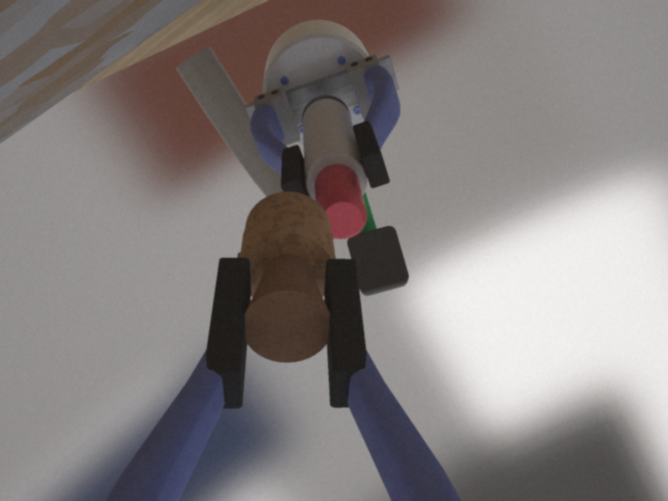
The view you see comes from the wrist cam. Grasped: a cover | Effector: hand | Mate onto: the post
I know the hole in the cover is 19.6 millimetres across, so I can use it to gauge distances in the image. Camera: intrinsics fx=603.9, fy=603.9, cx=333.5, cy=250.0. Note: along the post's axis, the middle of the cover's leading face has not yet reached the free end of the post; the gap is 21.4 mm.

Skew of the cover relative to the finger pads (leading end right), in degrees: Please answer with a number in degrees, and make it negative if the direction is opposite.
0
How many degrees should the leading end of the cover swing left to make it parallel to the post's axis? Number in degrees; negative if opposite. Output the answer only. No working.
0
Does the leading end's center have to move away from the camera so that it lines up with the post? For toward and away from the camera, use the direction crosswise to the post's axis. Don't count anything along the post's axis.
Yes
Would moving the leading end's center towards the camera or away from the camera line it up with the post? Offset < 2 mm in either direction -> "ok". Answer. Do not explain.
Away
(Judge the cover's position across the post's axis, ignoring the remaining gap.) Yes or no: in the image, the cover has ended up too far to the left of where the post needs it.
Yes
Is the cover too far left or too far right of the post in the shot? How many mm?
Left, 18.8 mm
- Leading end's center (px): (288, 230)
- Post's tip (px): (342, 219)
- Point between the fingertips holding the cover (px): (288, 276)
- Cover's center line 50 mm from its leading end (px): (287, 324)
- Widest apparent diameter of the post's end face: 39 px
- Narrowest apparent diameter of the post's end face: 35 px
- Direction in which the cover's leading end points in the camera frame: [-0.06, -0.50, 0.86]
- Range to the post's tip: 21.9 cm
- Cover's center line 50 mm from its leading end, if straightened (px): (287, 324)
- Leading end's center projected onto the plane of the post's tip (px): (288, 201)
